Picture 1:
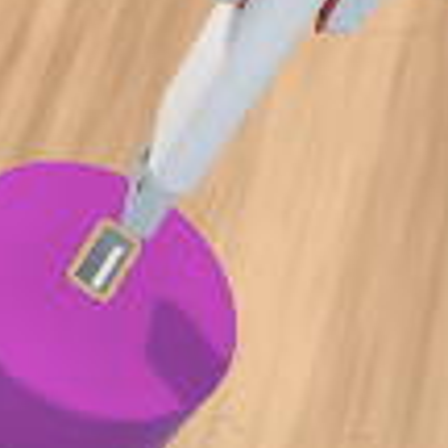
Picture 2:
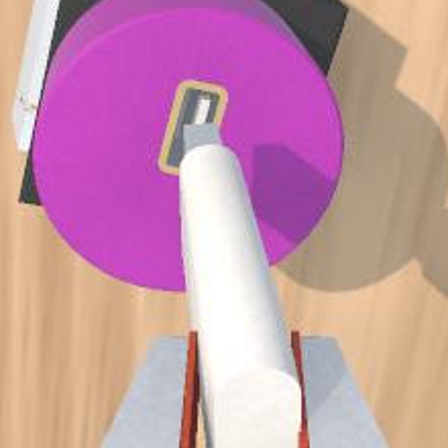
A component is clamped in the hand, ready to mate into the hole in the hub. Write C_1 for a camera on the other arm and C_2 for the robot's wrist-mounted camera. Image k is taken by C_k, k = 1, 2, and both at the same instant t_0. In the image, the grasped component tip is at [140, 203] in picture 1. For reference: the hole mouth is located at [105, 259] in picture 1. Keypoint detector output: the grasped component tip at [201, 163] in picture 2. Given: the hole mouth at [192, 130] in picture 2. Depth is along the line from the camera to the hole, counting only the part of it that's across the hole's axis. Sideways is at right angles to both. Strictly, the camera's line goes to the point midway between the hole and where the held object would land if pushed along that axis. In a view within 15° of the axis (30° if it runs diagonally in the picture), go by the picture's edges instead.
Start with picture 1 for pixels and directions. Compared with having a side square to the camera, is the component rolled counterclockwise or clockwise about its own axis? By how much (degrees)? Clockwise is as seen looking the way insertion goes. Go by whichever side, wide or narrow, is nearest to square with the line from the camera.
Counterclockwise, 16°
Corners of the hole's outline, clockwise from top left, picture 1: [107, 224], [135, 243], [102, 295], [73, 276]
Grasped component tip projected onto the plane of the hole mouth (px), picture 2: [192, 129]

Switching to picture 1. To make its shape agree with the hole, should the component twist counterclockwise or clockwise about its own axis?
Clockwise

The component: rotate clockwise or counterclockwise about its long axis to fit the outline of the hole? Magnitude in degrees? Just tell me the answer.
Clockwise, 16°
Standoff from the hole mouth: 12 mm
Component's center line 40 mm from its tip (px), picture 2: [240, 366]
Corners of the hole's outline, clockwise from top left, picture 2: [186, 86], [221, 94], [199, 171], [165, 165]

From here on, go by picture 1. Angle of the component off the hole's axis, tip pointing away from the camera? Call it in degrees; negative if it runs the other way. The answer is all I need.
3

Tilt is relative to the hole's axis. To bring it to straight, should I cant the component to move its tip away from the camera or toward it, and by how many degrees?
Tip toward the camera, 3°
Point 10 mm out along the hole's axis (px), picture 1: [133, 214]
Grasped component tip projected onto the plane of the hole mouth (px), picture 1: [105, 258]
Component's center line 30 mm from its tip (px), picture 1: [245, 37]
